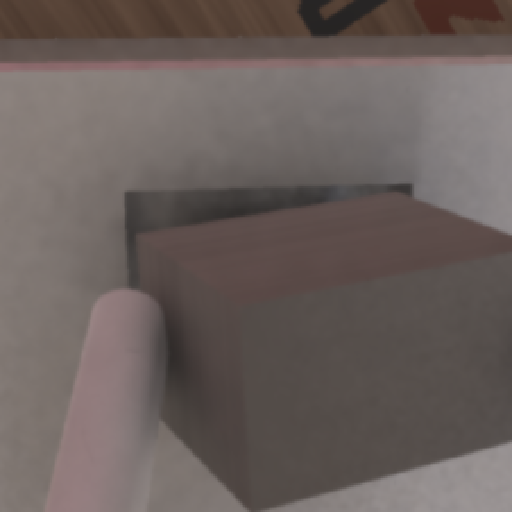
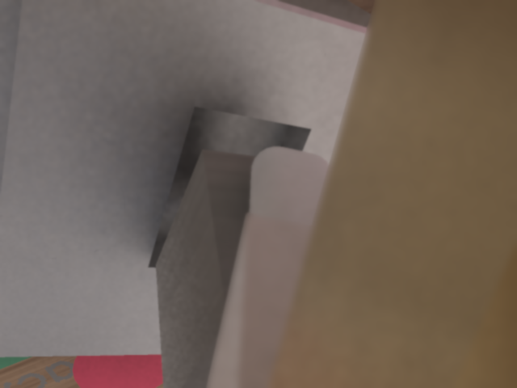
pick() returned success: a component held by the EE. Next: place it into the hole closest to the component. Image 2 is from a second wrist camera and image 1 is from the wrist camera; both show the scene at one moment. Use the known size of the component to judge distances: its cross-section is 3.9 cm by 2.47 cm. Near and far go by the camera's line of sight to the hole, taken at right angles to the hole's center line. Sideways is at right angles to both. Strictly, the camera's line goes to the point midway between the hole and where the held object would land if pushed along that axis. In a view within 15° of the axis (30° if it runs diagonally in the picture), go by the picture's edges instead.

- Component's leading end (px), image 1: [276, 297]
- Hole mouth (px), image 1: [270, 278]
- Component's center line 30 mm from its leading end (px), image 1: [388, 369]
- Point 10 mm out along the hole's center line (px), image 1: [280, 298]
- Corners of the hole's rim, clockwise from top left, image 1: [124, 191], [412, 183], [406, 358], [131, 371]
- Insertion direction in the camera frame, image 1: [-0.13, -0.30, 0.94]
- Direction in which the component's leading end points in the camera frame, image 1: [-0.44, -0.29, 0.85]
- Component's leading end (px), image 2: [233, 219]
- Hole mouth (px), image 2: [227, 200]
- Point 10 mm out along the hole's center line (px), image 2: [239, 227]
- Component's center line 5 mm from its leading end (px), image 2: [236, 238]
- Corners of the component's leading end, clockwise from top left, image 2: [202, 149], [324, 164], [255, 269], [155, 265]
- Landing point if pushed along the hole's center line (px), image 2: [224, 199]
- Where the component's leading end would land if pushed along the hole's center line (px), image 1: [269, 282]
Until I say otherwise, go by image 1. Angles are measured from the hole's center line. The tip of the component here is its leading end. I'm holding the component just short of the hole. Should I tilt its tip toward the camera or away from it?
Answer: Away from the camera.
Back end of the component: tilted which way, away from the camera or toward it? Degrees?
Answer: Away from the camera, 8°
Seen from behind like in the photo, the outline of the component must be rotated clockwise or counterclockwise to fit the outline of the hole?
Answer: clockwise
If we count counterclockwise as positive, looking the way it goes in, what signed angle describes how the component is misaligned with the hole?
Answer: 3°
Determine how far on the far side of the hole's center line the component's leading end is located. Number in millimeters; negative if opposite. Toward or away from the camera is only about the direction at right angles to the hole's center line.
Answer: 0.6
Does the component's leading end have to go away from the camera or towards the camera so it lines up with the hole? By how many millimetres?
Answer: Towards, 0.6 mm
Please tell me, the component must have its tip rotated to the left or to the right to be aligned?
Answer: To the right.
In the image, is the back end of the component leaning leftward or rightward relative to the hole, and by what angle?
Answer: Rightward, 17°
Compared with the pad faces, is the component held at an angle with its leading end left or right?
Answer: Left
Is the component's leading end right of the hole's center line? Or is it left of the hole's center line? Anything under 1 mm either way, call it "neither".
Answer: neither
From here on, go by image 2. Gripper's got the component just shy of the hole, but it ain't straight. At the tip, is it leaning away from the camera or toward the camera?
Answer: Toward
